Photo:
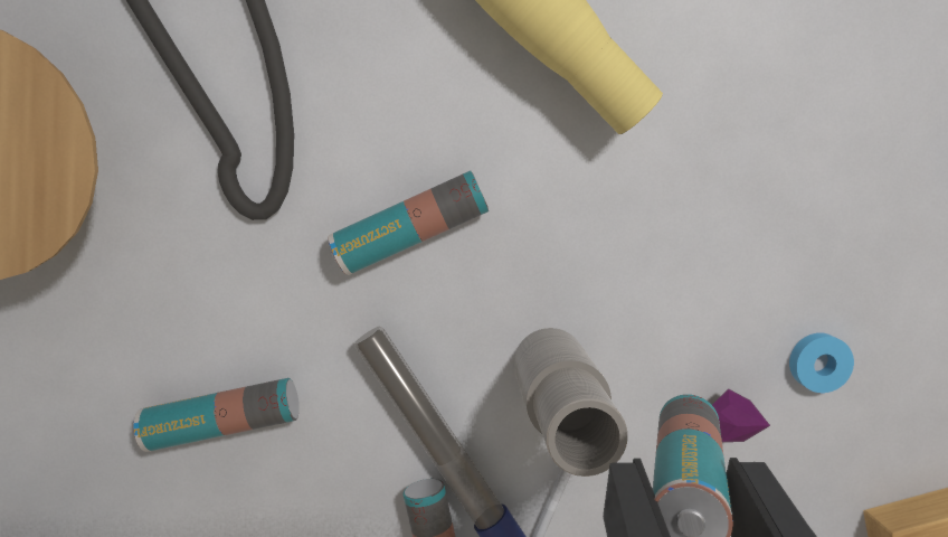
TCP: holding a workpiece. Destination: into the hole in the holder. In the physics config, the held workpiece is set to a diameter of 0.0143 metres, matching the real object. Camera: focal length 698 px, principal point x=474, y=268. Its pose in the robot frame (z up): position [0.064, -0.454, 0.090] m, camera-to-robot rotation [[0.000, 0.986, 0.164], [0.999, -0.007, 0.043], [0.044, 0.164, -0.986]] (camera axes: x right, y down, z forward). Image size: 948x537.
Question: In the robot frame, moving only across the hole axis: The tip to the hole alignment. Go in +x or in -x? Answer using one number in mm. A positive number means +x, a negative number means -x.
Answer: 5.4

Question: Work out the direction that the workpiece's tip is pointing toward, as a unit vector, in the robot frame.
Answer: [0.01, 0.33, -0.95]

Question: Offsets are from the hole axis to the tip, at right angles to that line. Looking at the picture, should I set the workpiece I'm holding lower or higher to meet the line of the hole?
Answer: lower

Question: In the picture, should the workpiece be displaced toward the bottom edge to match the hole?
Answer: Yes

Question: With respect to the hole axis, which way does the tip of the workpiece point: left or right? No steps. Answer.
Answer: right

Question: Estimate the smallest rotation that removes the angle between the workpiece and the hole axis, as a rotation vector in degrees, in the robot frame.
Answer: [-19, 0, 0]
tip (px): x=688, y=421
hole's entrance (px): x=587, y=438
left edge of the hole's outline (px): x=555, y=439
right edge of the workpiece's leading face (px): x=719, y=424
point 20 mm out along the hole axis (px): x=605, y=474
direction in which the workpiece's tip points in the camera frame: [0.28, -0.15, 0.95]
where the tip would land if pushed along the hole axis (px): x=684, y=416
